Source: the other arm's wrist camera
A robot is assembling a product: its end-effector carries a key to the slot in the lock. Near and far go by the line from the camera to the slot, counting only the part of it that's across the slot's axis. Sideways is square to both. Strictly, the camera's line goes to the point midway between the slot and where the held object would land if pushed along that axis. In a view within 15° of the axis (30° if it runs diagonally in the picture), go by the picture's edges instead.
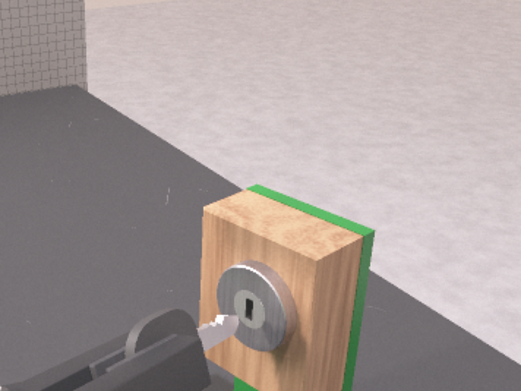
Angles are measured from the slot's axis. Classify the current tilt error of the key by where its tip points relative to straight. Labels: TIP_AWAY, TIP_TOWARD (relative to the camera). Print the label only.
TIP_AWAY

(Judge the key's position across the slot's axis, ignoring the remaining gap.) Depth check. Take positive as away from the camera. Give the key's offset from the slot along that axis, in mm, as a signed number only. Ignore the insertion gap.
-4.5

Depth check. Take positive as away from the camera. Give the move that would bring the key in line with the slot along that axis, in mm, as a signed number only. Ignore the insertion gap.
+4.5

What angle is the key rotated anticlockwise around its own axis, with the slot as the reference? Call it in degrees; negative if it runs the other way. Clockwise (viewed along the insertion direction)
20
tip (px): (235, 318)
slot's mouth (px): (249, 309)
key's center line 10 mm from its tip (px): (214, 330)
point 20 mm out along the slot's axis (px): (205, 333)
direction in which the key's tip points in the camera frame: [0.69, -0.27, 0.67]
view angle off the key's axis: 44°
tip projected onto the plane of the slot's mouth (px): (258, 306)
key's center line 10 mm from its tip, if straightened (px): (212, 331)
